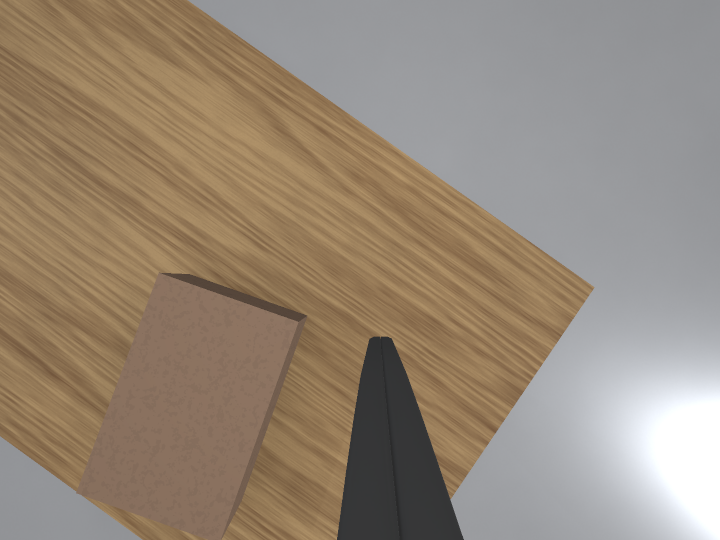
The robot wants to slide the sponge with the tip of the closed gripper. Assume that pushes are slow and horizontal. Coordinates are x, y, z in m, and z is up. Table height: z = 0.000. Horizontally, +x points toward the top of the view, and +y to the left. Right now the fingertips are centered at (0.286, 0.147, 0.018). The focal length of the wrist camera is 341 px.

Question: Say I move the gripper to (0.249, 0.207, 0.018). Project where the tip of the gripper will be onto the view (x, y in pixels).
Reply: (237, 432)

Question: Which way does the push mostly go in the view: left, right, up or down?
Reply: left

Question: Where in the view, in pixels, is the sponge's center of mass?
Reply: (203, 395)

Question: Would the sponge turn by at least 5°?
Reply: Yes
